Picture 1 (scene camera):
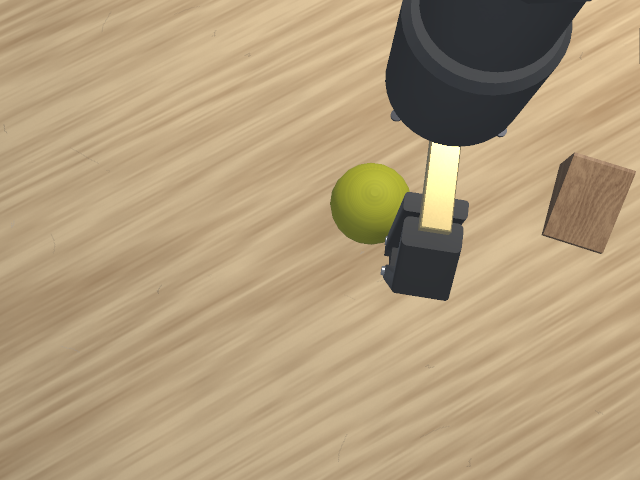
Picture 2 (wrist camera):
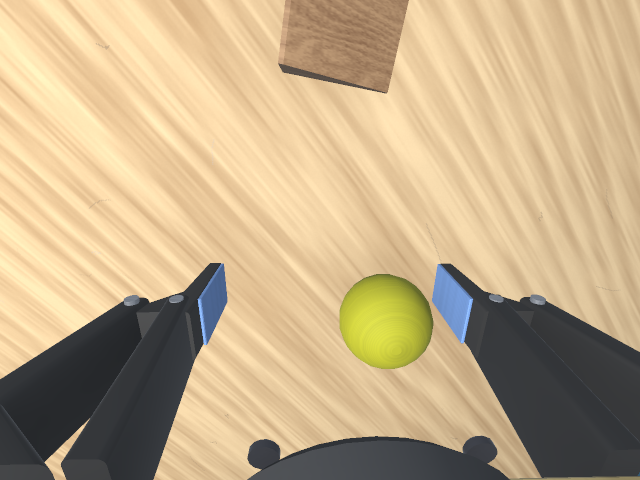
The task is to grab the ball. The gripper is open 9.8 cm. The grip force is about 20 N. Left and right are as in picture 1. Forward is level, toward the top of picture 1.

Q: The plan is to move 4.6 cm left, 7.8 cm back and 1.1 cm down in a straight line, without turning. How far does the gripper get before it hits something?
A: About 5.8 cm
